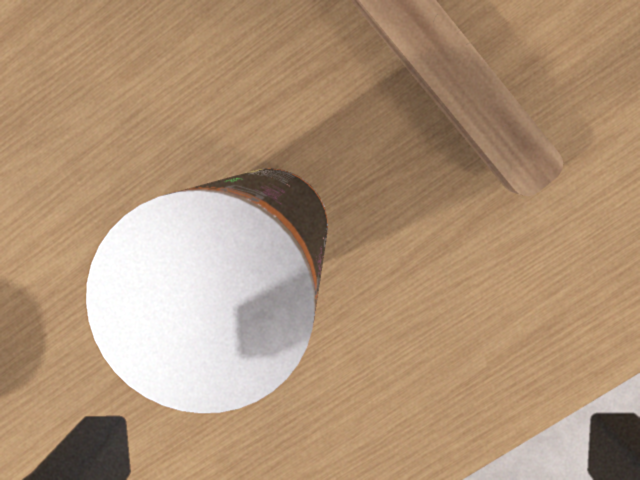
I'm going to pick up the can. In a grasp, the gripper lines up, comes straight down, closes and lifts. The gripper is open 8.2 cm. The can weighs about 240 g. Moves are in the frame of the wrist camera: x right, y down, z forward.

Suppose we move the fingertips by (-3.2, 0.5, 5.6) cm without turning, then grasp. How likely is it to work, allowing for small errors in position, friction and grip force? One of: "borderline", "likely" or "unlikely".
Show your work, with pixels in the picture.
Open fingertips: (83, 389) and (374, 387)
Their height above the table: 11.2 cm
Way in: clear.
The fingers overlap it by 2.2 cm from their tips.
They only catch its edge, so the first finger pushes it aside.
Answer: unlikely
